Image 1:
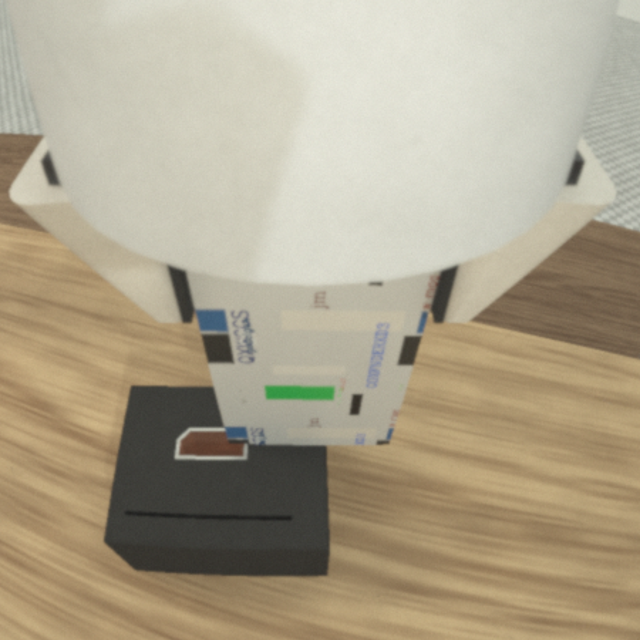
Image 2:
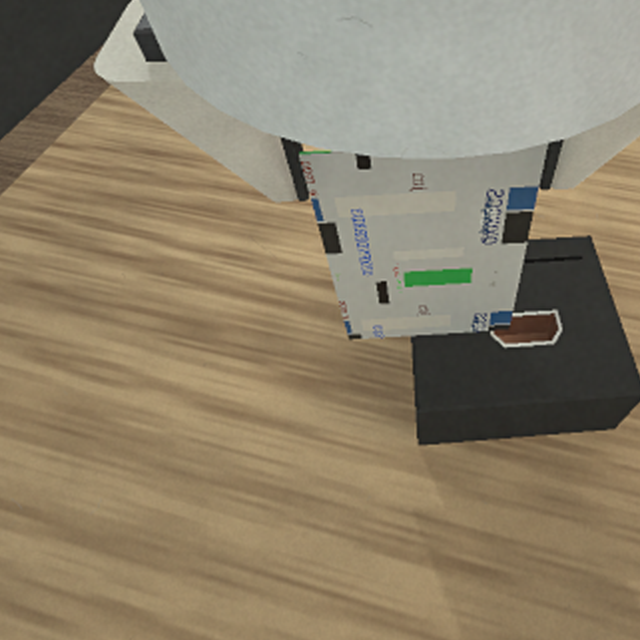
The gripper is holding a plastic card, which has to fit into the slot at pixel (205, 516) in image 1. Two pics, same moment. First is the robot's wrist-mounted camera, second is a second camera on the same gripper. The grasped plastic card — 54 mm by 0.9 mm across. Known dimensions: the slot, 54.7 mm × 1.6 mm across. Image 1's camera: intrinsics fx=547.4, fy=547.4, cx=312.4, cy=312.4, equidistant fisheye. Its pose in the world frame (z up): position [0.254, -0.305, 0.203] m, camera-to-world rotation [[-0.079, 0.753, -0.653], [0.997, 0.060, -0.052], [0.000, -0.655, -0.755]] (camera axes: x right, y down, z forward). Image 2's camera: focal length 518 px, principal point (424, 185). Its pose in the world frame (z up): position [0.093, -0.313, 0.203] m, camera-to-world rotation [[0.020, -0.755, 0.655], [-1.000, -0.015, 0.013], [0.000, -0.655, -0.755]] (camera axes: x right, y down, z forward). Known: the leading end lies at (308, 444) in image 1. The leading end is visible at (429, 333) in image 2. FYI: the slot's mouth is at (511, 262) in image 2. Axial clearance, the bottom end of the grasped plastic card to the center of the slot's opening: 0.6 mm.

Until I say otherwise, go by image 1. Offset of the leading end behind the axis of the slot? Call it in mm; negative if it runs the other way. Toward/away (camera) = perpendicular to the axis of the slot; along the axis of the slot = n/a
18.2
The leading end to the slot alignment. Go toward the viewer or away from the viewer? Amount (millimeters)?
Toward, 18.2 mm
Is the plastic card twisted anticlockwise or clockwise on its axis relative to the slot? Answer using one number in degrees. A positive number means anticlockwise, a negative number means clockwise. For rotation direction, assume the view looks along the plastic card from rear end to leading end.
-1
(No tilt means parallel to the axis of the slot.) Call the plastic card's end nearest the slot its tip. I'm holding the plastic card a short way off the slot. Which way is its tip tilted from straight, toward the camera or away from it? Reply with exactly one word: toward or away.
away
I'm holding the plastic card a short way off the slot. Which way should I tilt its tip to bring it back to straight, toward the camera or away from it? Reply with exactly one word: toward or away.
toward
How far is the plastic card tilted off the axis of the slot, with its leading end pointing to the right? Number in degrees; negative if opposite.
0
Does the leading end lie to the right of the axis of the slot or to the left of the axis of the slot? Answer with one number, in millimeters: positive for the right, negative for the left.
38.0
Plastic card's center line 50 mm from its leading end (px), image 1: (311, 361)
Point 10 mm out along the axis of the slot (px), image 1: (200, 505)
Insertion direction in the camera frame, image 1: [0.00, 0.66, 0.76]
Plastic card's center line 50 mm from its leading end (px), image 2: (426, 245)
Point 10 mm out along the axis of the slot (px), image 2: (514, 247)
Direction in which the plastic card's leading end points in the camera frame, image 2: [0.02, 0.68, 0.73]
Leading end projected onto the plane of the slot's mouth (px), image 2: (429, 334)
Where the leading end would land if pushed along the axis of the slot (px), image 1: (308, 444)
